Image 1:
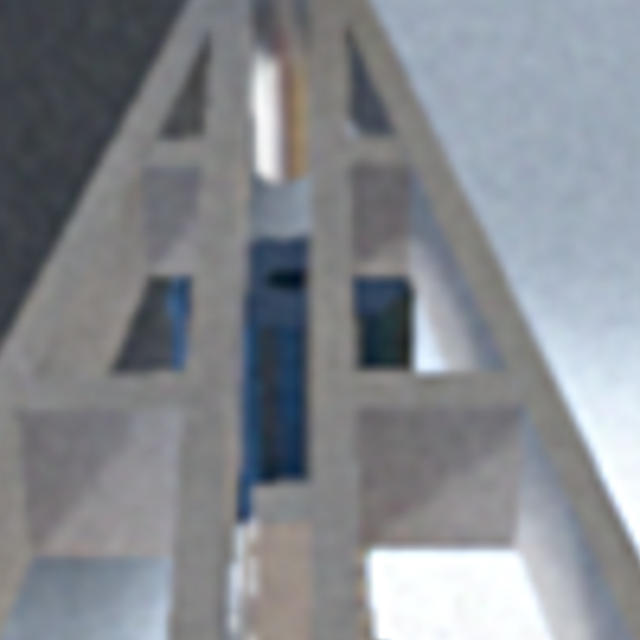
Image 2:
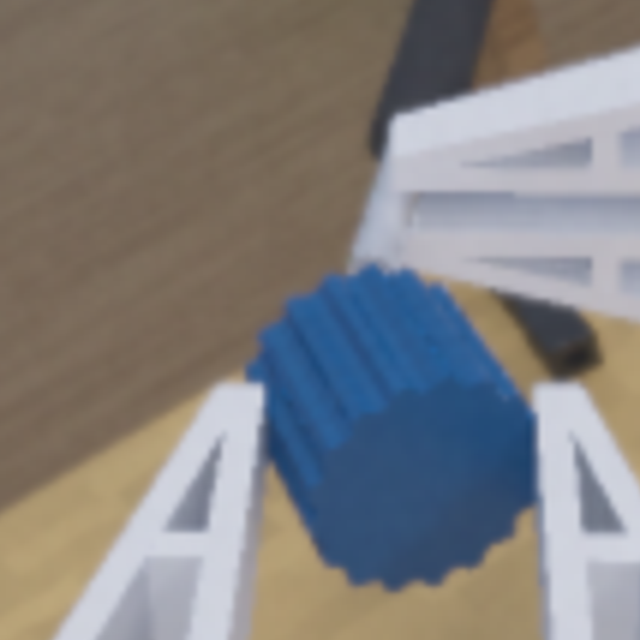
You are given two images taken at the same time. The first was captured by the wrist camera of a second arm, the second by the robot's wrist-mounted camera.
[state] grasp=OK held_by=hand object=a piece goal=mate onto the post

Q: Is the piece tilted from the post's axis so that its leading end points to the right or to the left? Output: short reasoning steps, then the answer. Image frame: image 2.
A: Leading end at (357, 367)
10 mm back along its center line: (394, 429)
If it were straight, that would be at (338, 433)
The difference has a component of 53.5 px to the right
At about 11.17 px/mm, that's 53.5 / 11.17 = 4.8 mm
Its rear end leans asin(4.8 / 10) = 29° that way, so its leading end points to the left
Answer: Left
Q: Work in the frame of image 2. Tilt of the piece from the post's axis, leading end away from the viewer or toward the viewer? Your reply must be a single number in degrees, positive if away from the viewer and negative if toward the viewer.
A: 8
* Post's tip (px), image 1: (284, 160)
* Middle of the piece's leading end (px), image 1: (292, 278)
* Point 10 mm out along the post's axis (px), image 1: (286, 235)
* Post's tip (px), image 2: (371, 277)
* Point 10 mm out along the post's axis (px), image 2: (354, 334)
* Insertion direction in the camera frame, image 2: [0.16, -0.44, 0.88]
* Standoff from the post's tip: 14.6 mm
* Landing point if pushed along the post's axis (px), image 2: (382, 281)
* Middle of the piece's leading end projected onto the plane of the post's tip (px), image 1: (290, 169)
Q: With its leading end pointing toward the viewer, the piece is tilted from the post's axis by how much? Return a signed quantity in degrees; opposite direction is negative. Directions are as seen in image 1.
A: -30
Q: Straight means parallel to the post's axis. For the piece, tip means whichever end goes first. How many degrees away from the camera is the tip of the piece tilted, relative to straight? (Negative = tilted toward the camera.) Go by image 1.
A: 30°
